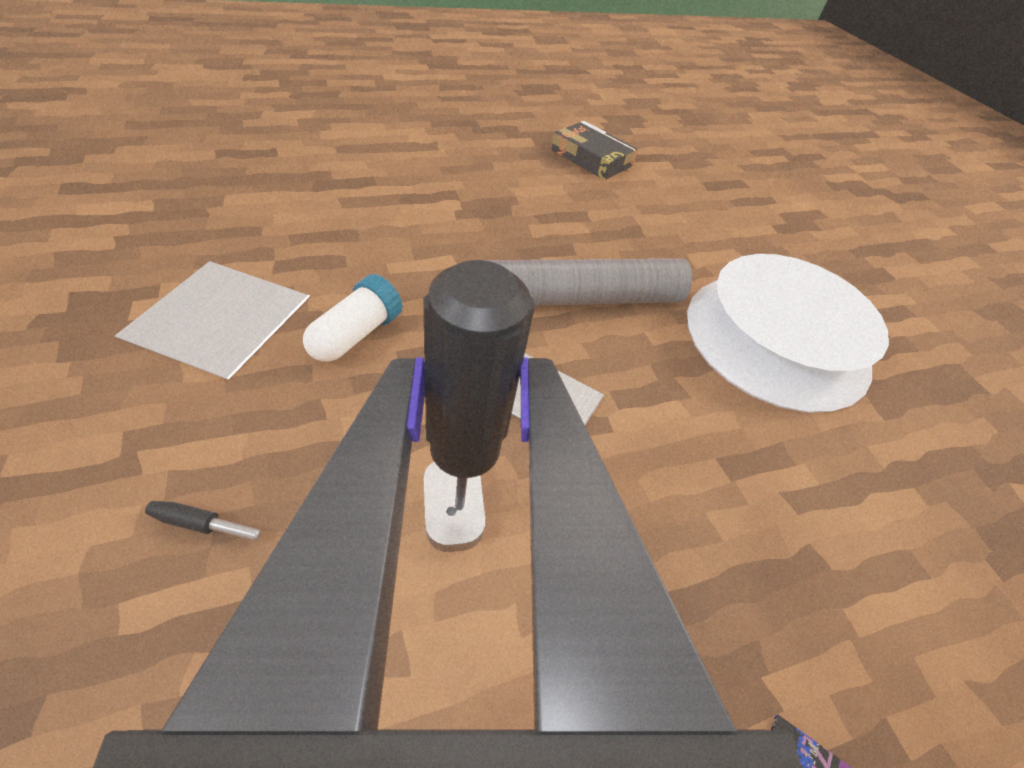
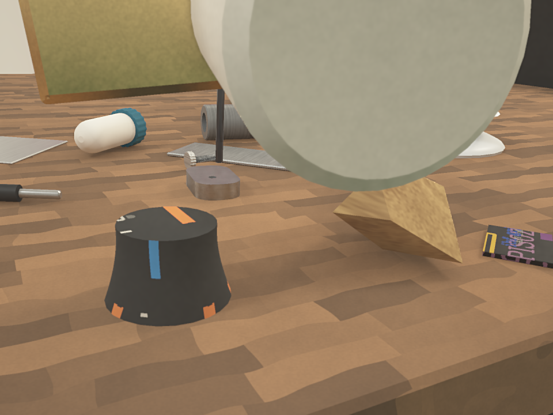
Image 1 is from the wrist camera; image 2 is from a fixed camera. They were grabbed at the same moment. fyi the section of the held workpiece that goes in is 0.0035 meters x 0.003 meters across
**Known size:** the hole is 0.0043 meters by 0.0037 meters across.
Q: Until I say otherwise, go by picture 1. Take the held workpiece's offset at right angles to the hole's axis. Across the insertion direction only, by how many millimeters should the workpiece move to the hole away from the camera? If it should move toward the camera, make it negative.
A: +1.7 mm

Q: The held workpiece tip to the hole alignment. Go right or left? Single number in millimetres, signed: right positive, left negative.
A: -2.9

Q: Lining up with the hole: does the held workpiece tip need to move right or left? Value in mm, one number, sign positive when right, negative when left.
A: -2.9

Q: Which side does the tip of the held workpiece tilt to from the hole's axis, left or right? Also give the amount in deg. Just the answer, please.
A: 1° left

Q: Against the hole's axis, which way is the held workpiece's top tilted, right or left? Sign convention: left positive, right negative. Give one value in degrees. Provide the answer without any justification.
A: -1
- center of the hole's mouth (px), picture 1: [451, 511]
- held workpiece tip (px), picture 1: [459, 506]
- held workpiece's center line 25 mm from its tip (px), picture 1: [462, 473]
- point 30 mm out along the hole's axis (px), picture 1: [451, 472]
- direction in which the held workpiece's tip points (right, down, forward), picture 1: [-0.12, 0.62, 0.77]
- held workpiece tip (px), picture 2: [219, 162]
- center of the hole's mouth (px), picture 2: [212, 177]
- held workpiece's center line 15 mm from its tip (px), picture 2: [219, 130]
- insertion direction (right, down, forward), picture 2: [-0.04, 0.95, 0.32]
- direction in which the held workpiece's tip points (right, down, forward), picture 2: [-0.06, 0.95, 0.32]
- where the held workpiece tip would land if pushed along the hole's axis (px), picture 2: [218, 177]
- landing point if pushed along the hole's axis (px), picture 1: [459, 515]
